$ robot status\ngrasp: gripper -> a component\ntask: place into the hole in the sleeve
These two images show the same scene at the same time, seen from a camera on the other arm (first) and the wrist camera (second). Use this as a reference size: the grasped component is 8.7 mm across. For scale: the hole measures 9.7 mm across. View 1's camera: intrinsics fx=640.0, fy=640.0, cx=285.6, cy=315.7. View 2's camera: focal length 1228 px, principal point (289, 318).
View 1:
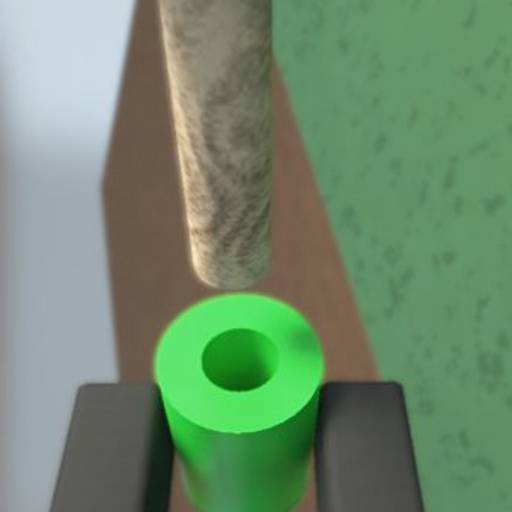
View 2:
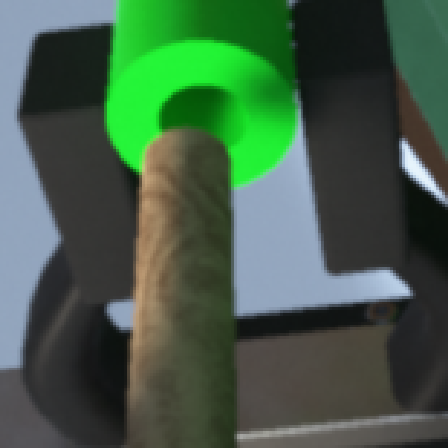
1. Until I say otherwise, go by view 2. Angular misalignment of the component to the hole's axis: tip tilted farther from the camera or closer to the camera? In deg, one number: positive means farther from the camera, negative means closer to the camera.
0
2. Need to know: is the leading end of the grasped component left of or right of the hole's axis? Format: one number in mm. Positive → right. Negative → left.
-1.5
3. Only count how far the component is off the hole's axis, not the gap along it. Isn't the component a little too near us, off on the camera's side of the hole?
Yes
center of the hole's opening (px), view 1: (240, 358)
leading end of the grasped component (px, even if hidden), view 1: (232, 267)
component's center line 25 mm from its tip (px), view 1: (219, 63)
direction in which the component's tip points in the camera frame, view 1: [-0.02, 0.62, 0.78]
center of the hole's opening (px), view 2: (202, 120)
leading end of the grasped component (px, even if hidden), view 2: (187, 156)
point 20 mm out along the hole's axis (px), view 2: (201, 252)
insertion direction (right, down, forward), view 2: [-0.04, -0.74, 0.67]
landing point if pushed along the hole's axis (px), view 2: (189, 85)
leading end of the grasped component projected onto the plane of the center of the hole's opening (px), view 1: (236, 327)
